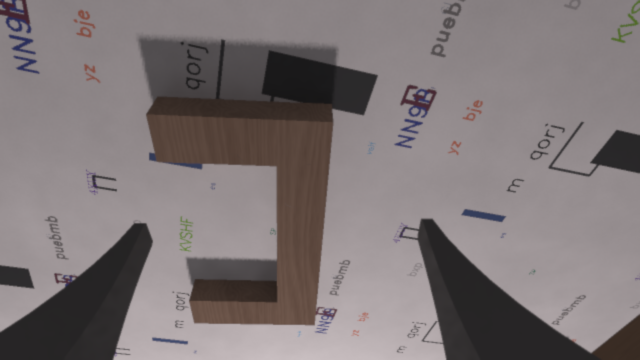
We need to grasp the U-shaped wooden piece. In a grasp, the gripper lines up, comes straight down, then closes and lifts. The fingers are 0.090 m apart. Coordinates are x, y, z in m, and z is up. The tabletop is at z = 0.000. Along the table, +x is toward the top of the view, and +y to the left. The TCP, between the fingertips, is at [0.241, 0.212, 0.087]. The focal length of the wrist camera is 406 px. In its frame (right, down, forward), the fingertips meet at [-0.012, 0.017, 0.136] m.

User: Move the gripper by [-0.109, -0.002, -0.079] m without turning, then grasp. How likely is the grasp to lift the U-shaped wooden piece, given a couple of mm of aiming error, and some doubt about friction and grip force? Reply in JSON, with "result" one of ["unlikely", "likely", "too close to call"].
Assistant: {"result": "likely"}
